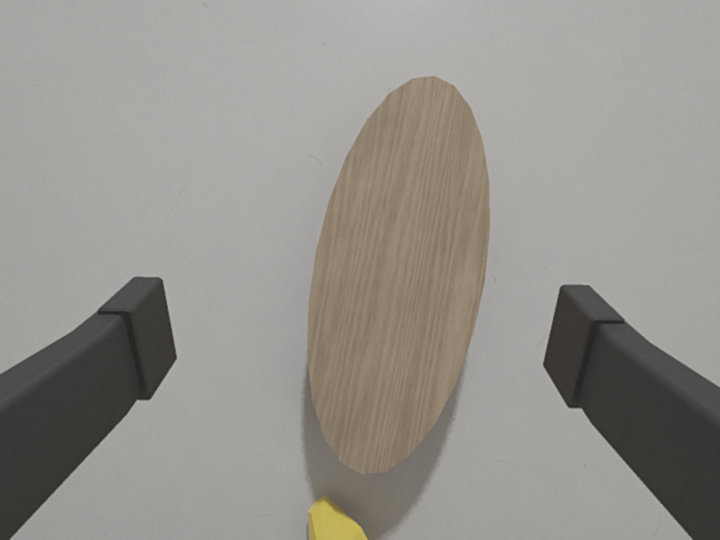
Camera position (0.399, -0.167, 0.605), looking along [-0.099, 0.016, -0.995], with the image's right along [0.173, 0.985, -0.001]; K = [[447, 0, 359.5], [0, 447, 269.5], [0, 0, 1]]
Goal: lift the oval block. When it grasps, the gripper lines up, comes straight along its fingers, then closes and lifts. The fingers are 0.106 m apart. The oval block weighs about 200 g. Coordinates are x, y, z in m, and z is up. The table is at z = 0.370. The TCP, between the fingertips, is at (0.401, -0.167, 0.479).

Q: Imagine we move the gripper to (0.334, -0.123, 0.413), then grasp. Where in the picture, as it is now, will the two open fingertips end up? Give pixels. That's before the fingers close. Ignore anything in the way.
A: (313, 149) and (552, 153)

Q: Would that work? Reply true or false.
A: false
